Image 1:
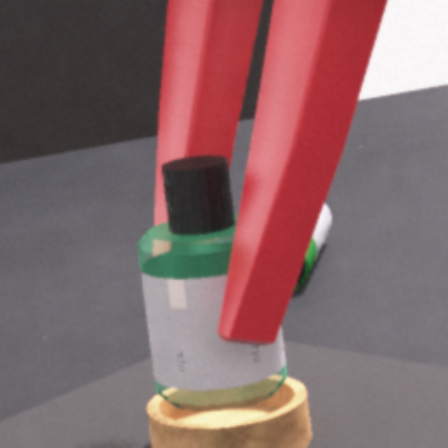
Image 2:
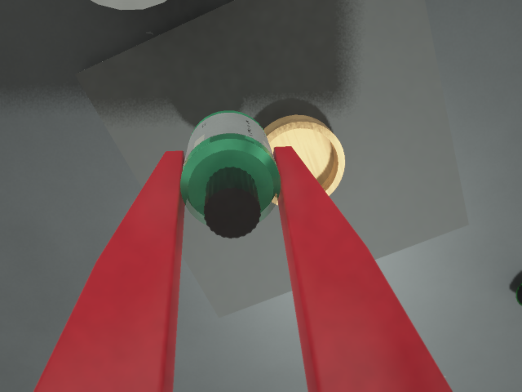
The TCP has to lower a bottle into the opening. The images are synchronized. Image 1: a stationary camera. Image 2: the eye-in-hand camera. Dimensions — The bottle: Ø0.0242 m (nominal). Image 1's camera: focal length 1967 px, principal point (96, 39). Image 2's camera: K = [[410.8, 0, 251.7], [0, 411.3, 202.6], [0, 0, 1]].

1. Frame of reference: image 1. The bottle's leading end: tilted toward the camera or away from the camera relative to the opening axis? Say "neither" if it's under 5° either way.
neither
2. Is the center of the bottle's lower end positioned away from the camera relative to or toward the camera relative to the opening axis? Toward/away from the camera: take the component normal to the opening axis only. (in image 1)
Toward
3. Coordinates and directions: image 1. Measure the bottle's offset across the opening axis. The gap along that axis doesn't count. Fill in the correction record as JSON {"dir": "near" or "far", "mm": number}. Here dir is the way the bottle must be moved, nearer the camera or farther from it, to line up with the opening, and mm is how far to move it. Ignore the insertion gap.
{"dir": "far", "mm": 26.3}
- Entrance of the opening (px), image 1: (226, 399)
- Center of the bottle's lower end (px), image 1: (222, 393)
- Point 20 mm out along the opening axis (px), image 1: (214, 302)
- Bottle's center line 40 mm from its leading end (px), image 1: (196, 182)
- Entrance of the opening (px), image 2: (299, 167)
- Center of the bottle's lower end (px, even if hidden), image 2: (228, 148)
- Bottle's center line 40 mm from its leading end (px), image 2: (232, 206)
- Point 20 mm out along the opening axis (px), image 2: (310, 191)
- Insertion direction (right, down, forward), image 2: [-0.07, -0.43, 0.90]
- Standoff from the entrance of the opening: 10.2 mm
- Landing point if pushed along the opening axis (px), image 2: (228, 138)
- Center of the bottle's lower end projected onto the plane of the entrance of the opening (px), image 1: (229, 445)
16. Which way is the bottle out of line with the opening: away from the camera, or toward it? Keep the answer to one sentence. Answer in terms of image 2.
It is out of line toward the camera.
